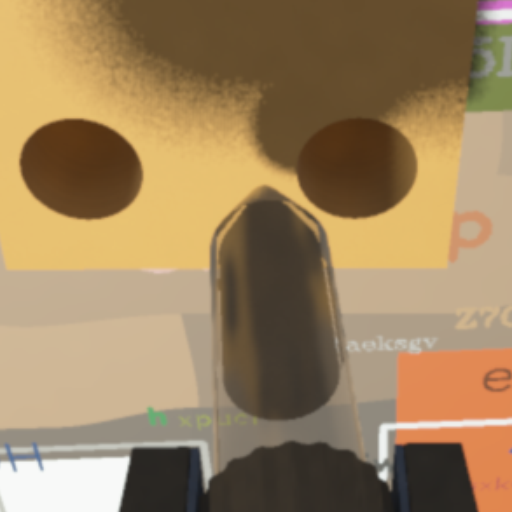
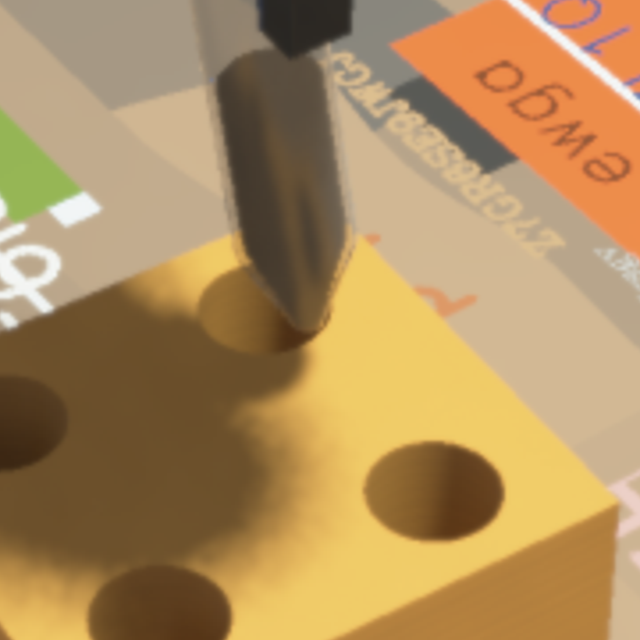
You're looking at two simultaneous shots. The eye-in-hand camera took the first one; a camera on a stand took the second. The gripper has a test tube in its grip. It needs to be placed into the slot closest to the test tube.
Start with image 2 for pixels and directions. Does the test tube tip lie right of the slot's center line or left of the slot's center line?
right

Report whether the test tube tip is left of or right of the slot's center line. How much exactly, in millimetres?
right, 6.6 mm

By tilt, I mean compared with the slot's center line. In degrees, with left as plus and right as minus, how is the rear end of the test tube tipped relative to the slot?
+7°

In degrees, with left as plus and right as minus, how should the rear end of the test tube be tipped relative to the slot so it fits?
-7°

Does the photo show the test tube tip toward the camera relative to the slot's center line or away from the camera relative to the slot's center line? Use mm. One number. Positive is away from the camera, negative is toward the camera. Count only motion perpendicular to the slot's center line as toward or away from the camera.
-14.2

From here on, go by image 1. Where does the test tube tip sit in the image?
(264, 197)

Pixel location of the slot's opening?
(357, 170)

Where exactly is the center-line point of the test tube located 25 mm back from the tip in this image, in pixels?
(272, 284)

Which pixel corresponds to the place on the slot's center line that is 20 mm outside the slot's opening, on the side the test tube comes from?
(362, 243)

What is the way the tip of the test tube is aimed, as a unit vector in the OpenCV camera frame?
[-0.08, -0.63, 0.77]

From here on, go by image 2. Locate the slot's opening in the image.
(264, 307)

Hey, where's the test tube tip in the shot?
(308, 322)

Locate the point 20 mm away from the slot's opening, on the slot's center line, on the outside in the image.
(263, 209)

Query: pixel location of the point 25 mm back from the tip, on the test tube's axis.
(288, 196)

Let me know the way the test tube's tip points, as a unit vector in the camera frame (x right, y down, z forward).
[0.13, 0.73, 0.67]

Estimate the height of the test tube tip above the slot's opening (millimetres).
10.2 mm

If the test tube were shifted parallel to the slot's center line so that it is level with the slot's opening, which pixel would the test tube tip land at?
(308, 371)

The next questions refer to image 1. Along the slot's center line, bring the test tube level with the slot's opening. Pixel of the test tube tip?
(265, 160)
